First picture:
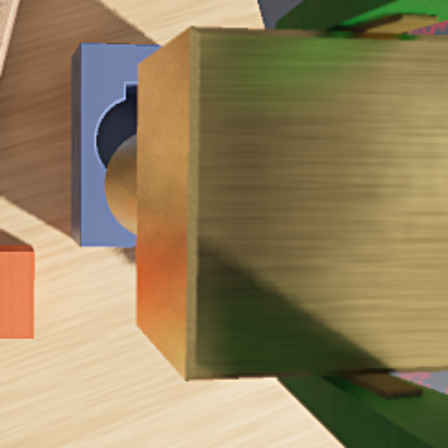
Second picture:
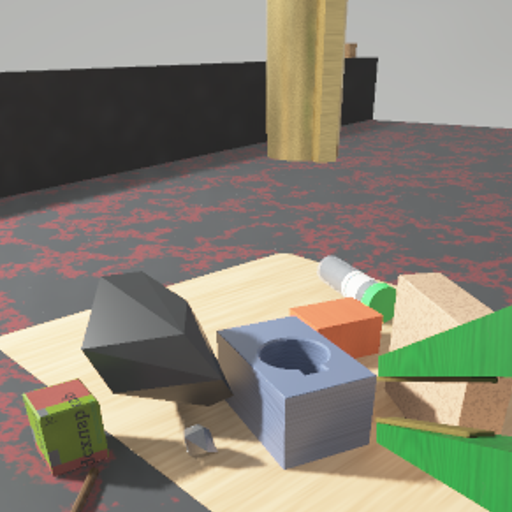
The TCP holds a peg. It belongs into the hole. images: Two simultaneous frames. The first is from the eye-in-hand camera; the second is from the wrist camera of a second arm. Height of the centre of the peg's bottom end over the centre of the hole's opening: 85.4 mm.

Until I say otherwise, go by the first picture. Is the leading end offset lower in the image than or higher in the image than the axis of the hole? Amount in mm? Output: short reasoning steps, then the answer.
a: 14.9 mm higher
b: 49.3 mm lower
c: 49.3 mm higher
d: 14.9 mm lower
Leading end at [159, 184], hole at [139, 141]
Gap along the axis ≈ 85.4 mm
Pushed straight in, it lands at [113, 179]
Its miss has a component of 38.8 px down in the image
Scale that way ≈ 2.6 px/mm
Offset = 38.8 / 2.6 = 14.9 mm
So: d
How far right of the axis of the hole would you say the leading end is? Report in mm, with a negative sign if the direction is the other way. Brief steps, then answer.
Leading end at [159, 184], hole at [139, 141]
Gap along the axis ≈ 85.4 mm
Pushed straight in, it lands at [113, 179]
Its miss has a component of 25.9 px left
Scale that way ≈ 2.55 px/mm
Offset = 25.9 / 2.55 = 10.2 mm
So: -10.2
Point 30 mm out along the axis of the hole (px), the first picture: [155, 138]
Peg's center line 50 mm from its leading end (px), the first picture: [207, 190]
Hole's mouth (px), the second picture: [293, 352]
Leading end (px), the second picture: [302, 155]
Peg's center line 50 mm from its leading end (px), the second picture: [306, 13]
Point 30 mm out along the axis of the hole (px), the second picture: [295, 293]
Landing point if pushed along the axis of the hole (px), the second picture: [297, 337]
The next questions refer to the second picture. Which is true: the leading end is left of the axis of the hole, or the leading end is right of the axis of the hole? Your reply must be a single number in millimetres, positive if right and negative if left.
1.4
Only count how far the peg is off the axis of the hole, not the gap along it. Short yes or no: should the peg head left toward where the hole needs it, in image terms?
Yes
